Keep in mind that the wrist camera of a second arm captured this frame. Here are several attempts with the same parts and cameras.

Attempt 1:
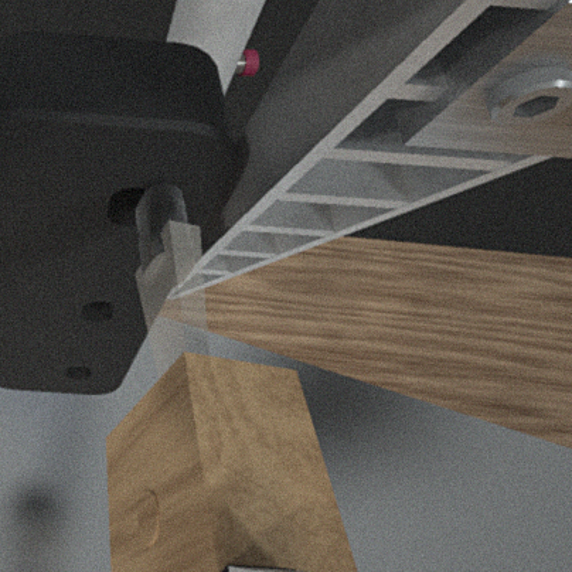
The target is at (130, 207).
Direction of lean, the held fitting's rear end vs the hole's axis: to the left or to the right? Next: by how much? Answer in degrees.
2 degrees right

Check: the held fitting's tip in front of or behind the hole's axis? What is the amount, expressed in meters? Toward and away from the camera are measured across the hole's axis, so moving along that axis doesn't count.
0.0019 m in front

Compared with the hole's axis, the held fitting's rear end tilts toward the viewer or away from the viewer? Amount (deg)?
7 degrees toward

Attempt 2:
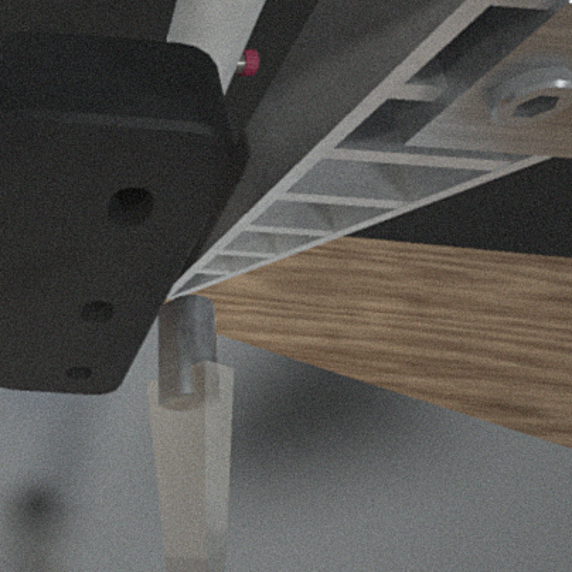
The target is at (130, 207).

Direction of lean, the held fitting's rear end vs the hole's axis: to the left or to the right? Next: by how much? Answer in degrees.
4 degrees left

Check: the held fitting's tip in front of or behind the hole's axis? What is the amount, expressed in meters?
0.0014 m behind

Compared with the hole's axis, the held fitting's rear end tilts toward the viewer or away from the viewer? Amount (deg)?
2 degrees away

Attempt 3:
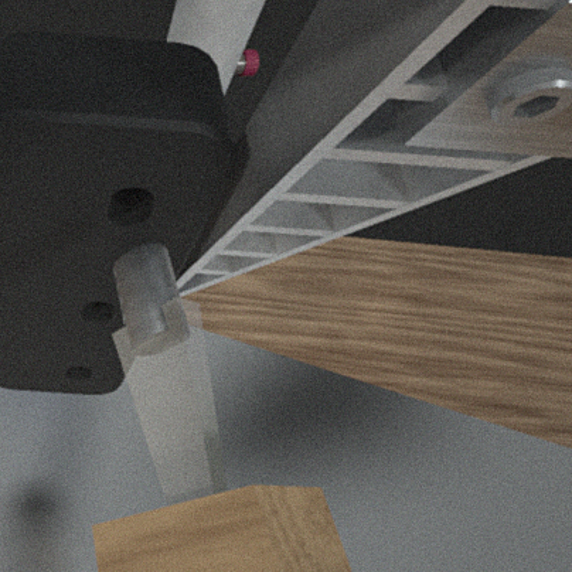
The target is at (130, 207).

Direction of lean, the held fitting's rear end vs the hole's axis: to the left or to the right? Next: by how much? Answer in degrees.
8 degrees right

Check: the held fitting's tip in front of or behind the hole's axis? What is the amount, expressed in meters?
0.0012 m in front

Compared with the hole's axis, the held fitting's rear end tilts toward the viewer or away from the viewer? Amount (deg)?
2 degrees away

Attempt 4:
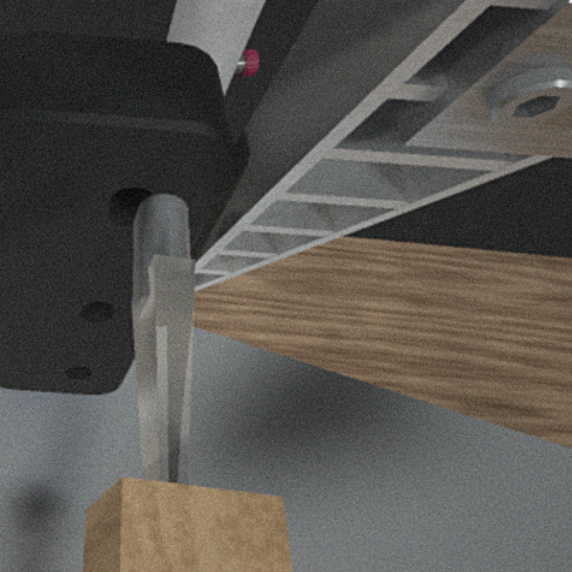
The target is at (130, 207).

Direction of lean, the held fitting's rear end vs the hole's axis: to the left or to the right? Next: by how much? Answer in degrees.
4 degrees left

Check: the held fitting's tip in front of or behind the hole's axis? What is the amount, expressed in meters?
0.0116 m in front

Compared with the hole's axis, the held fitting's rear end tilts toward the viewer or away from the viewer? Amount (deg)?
1 degree away

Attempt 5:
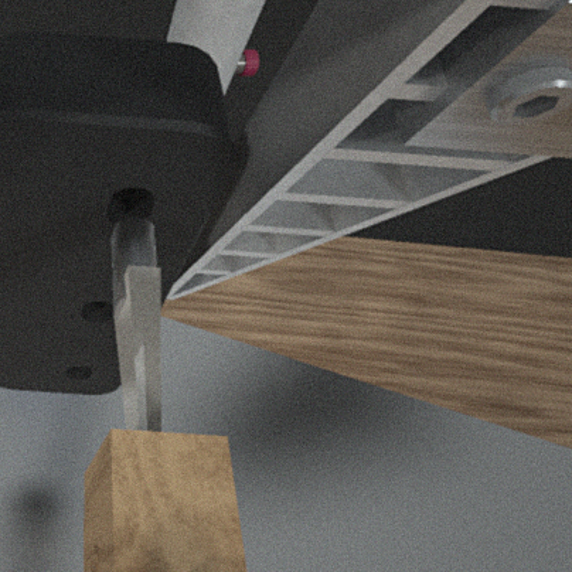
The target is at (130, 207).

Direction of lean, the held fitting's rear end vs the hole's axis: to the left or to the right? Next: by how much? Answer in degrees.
0 degrees

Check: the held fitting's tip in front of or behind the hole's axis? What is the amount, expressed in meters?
0.0000 m

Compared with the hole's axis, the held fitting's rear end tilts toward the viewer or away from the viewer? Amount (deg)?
0 degrees

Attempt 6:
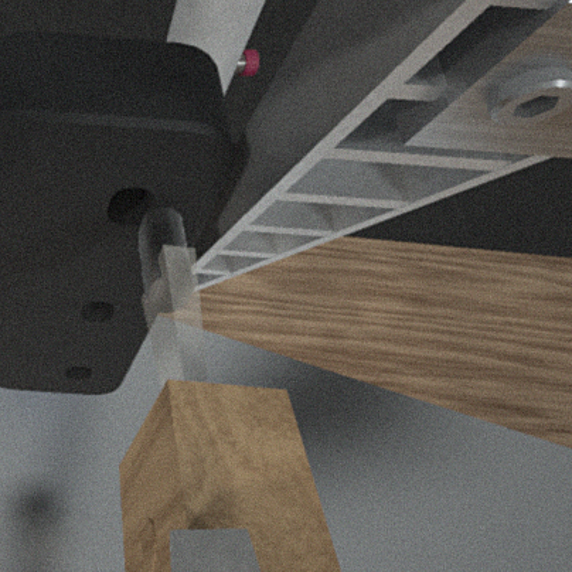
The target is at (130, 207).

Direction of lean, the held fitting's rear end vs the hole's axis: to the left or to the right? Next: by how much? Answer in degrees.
2 degrees right

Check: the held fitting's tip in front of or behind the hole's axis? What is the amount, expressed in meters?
0.0007 m behind

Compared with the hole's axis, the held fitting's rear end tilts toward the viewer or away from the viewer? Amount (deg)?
8 degrees toward

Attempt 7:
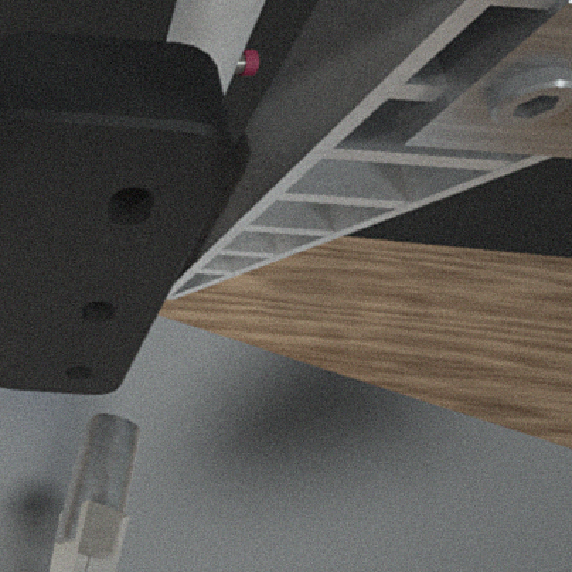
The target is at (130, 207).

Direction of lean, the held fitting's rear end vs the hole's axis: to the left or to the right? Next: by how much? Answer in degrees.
14 degrees left

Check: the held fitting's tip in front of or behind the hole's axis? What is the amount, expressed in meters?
0.0016 m in front

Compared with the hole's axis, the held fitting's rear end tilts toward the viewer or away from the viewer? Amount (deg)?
4 degrees toward

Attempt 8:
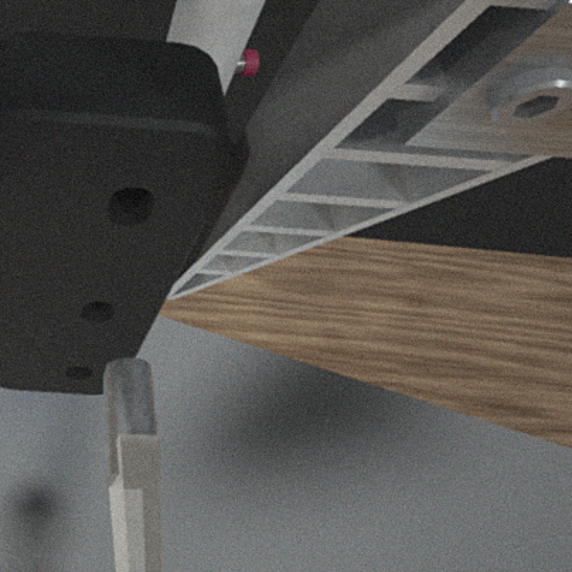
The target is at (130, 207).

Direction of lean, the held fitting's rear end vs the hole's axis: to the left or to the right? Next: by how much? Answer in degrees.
0 degrees

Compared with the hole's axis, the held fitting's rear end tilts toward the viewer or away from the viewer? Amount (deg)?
2 degrees toward
